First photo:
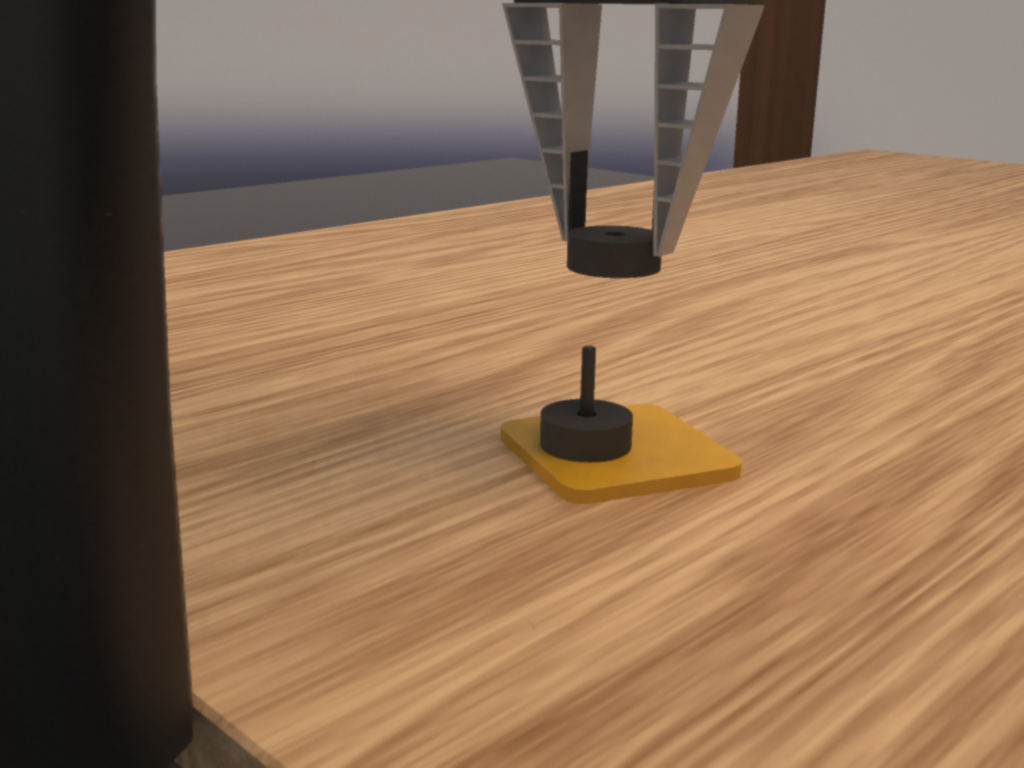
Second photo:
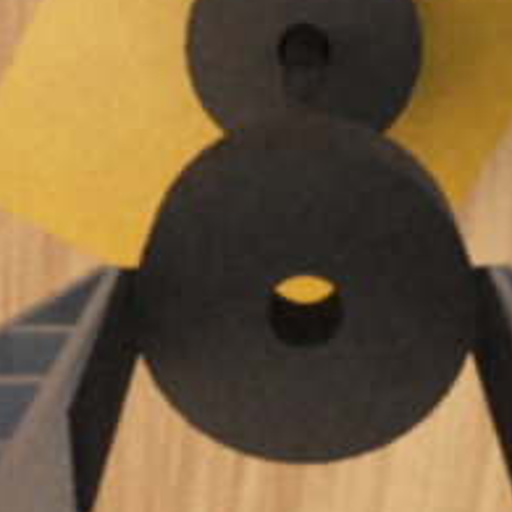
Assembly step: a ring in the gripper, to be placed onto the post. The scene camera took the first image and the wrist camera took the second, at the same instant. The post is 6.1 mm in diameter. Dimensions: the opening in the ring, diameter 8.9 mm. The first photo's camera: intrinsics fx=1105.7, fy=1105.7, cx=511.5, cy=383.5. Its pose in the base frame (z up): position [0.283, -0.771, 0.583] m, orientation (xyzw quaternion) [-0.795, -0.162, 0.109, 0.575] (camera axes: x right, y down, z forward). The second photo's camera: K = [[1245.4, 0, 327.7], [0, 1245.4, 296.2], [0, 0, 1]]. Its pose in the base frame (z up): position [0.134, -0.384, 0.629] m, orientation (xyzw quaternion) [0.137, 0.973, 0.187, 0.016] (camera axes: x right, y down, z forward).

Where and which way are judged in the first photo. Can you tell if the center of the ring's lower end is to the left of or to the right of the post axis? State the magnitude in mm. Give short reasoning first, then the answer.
Leading end at (613, 268), post at (589, 346)
Gap along the axis ≈ 30.9 mm
Pushed straight on, it lands at (610, 338)
Its miss has a component of 21.1 px right
Scale that way ≈ 2.36 px/mm
Offset = 21.1 / 2.36 = 8.9 mm
Answer: right, 8.9 mm
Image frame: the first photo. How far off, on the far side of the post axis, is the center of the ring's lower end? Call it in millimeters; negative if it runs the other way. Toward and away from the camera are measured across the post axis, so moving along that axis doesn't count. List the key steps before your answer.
The first photo: leading end at (613, 268), post at (589, 346)
The second photo: leading end at (304, 269), post at (304, 88)
Let g be the gap along the axis, d the offset away from the first photo's camera, and s the offset to the right in the first photo
s ≈ 9.0 mm
In the first photo it looks 33.5 mm out along the axis: 0.96 g + 0.28 d = 33.5
In the second photo it looks 22.4 mm out along the axis: 0.21 g + 0.82 d + 0.54 s = 22.4
Solving: g = 31.0 mm, d = 13.5 mm
Answer: 13.5
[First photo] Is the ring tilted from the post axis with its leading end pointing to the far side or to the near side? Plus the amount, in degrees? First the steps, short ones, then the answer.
Leading end at (613, 268)
10 mm back along its center line: (614, 244)
If it were straight, that would be at (614, 244)
The difference has a component of 0.0 px to the far side
At about 0.46 px/mm, that's 0.0 / 0.46 = 0.0 mm
Its rear end leans asin(0.0 / 10) = 0° that way
Answer: 0°
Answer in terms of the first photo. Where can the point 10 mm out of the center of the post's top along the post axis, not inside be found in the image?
(589, 323)
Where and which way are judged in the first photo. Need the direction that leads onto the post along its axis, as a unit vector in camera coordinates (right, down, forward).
[-0.01, 0.95, 0.32]
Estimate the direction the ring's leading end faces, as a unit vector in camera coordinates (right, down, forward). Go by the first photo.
[-0.01, 0.95, 0.32]
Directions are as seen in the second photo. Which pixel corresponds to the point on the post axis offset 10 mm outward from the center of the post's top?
(304, 103)
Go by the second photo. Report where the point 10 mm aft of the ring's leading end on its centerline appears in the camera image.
(305, 298)
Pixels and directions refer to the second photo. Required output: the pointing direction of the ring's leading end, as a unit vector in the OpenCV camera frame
[-0.02, -0.37, 0.93]
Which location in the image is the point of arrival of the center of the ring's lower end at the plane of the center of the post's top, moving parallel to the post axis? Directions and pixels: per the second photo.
(304, 196)
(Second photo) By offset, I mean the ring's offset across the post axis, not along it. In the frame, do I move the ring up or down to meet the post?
up
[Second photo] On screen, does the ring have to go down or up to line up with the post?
Up
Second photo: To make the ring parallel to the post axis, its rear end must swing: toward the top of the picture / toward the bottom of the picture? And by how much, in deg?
0°
